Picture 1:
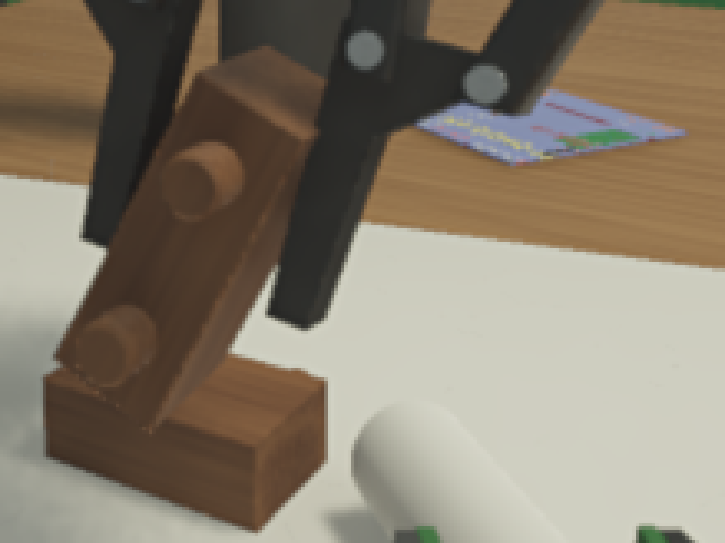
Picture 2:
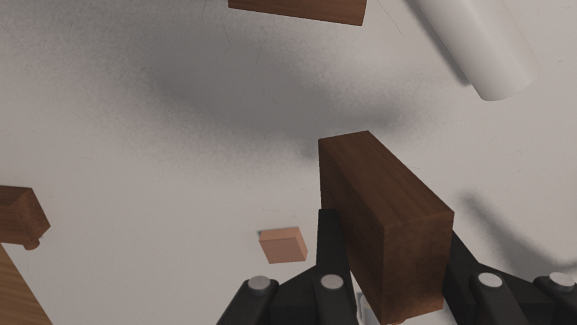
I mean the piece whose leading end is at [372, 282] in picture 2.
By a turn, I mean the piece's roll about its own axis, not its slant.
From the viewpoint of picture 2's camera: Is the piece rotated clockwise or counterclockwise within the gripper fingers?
Counterclockwise

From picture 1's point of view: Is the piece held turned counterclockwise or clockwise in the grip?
Clockwise
